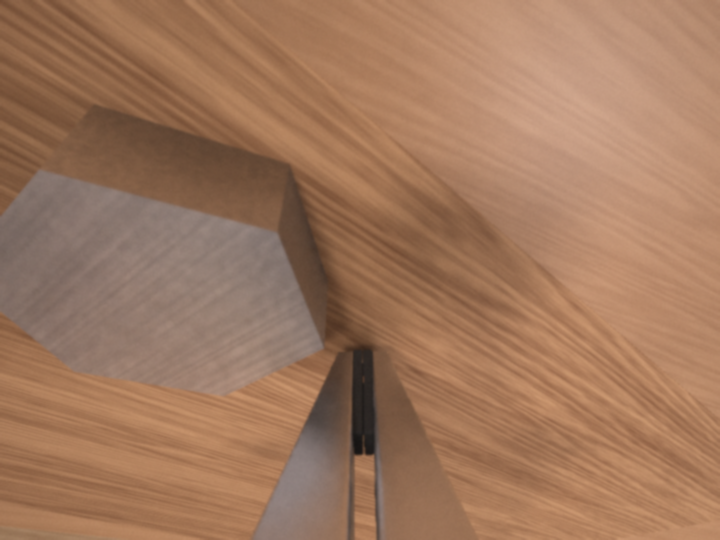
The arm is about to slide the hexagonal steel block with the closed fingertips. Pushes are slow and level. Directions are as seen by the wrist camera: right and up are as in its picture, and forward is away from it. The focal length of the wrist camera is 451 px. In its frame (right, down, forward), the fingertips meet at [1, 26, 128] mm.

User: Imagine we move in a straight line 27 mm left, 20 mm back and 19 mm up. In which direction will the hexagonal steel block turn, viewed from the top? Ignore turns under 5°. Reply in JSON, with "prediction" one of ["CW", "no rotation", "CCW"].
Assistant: {"prediction": "no rotation"}
